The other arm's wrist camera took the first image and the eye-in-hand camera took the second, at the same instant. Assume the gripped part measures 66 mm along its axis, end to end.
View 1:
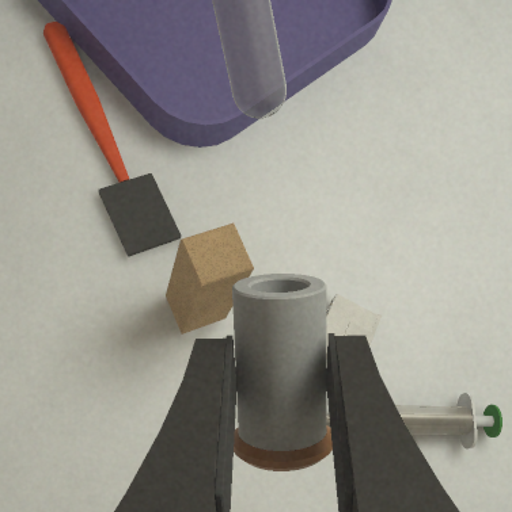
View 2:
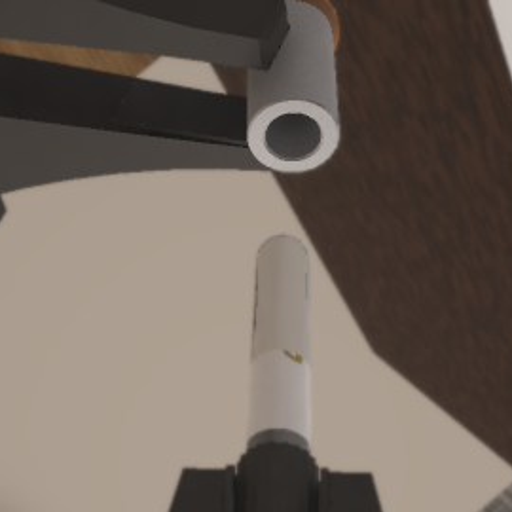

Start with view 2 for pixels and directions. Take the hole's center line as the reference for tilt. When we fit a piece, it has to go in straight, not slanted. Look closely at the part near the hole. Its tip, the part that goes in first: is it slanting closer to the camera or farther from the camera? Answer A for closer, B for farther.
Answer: B
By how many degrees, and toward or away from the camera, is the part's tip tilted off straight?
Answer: 10 degrees, away from the camera.
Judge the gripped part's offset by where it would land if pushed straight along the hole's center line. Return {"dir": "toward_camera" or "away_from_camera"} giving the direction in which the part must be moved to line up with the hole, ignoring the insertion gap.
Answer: {"dir": "away_from_camera"}
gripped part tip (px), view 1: (264, 117)
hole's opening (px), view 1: (279, 284)
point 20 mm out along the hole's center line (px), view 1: (277, 176)
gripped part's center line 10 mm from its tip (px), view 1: (252, 56)
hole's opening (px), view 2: (293, 137)
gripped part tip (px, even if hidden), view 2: (283, 246)
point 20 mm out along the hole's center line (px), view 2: (295, 211)
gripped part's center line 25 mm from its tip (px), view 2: (280, 340)
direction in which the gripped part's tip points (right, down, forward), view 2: [0.03, -0.74, 0.67]
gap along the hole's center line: 30.2 mm
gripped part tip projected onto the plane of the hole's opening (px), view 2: (280, 130)
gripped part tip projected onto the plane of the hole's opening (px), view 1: (269, 287)
